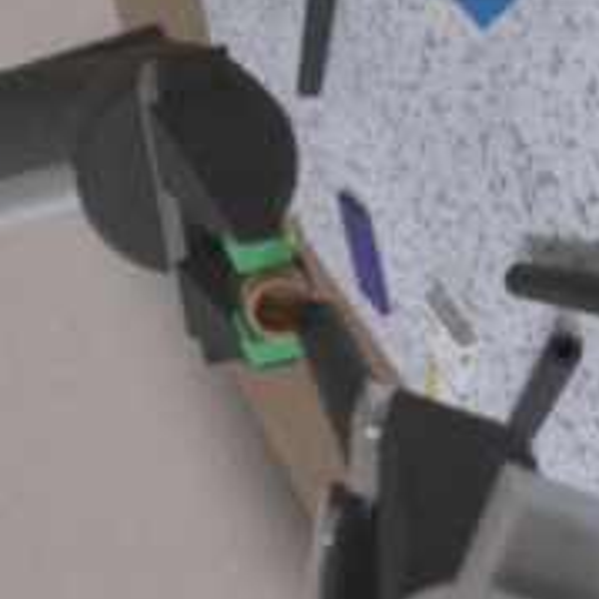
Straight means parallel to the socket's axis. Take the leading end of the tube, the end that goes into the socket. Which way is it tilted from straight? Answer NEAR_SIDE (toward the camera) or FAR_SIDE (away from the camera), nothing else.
FAR_SIDE
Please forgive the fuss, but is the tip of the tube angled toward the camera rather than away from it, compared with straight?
No
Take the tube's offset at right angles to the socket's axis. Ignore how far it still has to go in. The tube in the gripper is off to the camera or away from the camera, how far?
Away from the camera, 5.9 mm.
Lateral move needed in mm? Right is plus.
-7.2 mm
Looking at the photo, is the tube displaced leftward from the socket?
No
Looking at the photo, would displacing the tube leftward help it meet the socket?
Yes
